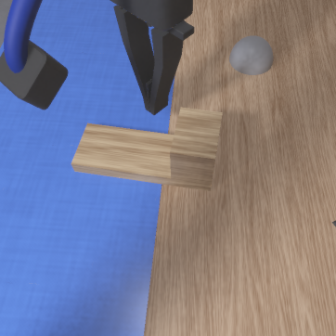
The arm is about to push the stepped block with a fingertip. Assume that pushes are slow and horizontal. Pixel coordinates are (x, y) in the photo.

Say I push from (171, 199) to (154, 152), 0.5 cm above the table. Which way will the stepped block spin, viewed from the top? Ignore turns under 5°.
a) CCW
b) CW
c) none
b
